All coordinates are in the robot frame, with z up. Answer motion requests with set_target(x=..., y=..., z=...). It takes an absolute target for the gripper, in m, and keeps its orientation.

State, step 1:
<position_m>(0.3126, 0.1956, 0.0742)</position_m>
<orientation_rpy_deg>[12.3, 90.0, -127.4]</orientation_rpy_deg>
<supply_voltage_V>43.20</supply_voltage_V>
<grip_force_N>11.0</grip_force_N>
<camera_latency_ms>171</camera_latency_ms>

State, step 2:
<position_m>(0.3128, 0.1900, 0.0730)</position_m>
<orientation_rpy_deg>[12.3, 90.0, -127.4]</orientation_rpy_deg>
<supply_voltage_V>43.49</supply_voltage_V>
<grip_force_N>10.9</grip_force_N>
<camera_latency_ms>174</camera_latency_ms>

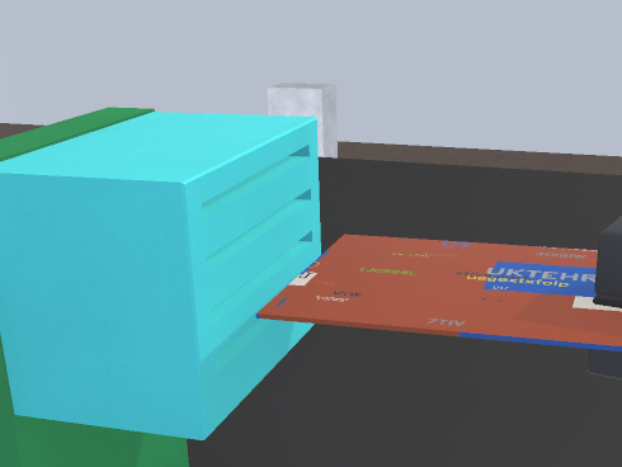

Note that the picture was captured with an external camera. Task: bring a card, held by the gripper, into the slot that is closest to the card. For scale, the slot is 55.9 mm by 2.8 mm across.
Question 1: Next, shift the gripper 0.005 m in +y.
set_target(x=0.3128, y=0.1950, z=0.0730)
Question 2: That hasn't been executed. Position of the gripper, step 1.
(0.3126, 0.1956, 0.0742)
